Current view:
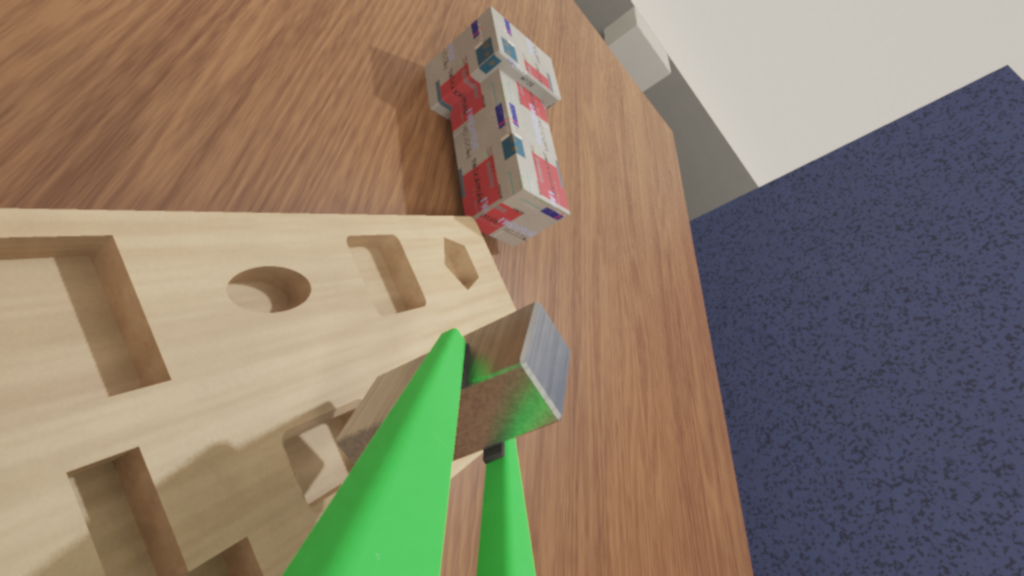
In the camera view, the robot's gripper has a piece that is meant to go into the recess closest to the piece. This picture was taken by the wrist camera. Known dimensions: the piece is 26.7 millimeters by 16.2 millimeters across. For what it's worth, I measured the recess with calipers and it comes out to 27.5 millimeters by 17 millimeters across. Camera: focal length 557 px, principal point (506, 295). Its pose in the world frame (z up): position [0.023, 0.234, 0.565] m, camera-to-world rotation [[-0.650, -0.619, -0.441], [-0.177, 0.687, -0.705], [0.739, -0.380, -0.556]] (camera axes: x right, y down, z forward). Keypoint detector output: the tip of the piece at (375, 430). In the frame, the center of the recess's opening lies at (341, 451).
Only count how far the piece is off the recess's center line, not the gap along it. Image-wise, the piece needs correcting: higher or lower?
Lower
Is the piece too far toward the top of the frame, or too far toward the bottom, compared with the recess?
Too far toward the top
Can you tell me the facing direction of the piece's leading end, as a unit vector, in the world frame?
[0.13, 0.17, -0.98]
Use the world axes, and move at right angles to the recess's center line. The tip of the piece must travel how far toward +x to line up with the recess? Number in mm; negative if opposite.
0
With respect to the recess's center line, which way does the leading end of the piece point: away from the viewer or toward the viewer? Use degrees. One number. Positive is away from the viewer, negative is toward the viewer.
-4
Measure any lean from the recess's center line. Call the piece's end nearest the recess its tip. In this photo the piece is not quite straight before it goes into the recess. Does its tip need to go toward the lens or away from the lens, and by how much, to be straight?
Away from the lens, 4°
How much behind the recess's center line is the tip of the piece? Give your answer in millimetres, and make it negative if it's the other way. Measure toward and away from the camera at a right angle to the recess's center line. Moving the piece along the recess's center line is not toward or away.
1
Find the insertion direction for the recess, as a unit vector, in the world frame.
[0.09, 0.12, -0.99]
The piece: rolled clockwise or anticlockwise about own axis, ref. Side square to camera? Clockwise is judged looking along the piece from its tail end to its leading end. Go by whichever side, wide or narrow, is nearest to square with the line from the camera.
Anticlockwise
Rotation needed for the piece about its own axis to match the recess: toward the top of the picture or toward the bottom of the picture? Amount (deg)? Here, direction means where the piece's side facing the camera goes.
Up, 23°
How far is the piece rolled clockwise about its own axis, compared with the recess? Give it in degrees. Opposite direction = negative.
-23
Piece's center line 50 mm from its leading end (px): (548, 356)
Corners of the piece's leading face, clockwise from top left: (377, 379), (408, 419), (374, 488), (335, 443)
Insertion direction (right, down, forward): [-0.81, 0.40, 0.42]
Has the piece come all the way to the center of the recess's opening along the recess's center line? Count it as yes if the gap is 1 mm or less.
No
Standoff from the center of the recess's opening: 12 mm
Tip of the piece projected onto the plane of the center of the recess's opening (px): (343, 444)
